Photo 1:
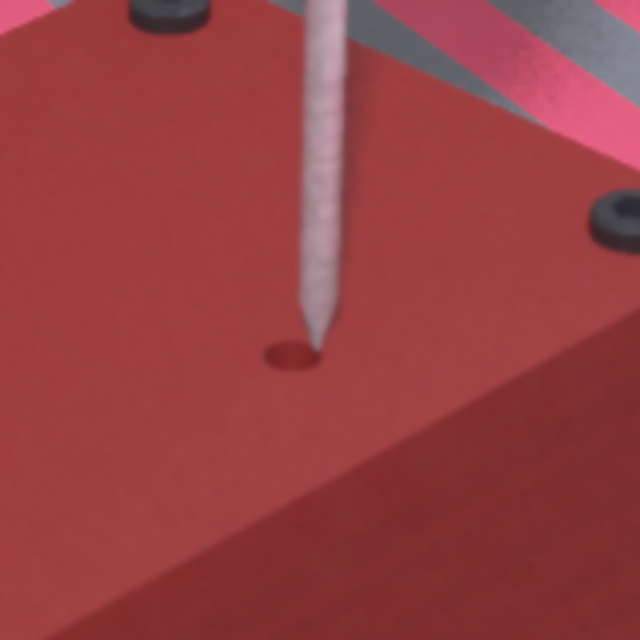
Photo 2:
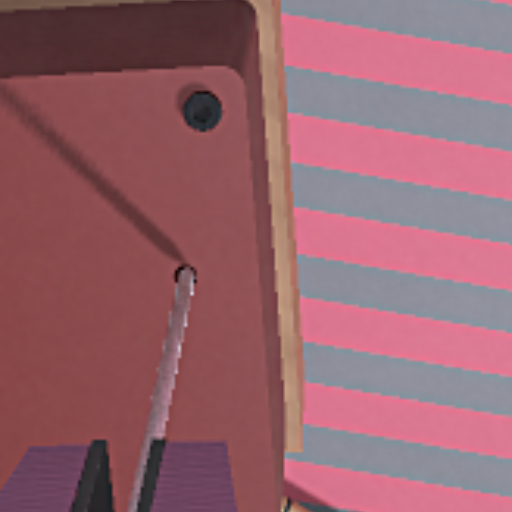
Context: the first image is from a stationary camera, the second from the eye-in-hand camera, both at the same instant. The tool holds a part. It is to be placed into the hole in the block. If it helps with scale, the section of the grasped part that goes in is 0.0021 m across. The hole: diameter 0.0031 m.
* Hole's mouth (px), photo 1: (292, 356)
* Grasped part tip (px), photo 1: (316, 348)
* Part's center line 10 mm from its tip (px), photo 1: (321, 181)
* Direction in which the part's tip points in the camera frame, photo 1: [0.02, 0.78, 0.63]
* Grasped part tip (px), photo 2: (188, 267)
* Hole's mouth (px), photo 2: (185, 276)
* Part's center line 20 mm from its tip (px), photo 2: (174, 333)
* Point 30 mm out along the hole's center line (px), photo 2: (163, 381)
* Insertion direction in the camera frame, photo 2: [0.04, -0.41, 0.91]
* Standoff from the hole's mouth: 0 mm
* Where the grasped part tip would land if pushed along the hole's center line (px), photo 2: (188, 266)
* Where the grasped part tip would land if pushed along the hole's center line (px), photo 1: (316, 350)

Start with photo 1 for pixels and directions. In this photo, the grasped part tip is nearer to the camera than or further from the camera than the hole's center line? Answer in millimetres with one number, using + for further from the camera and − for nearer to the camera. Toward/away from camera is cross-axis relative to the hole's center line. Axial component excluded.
1
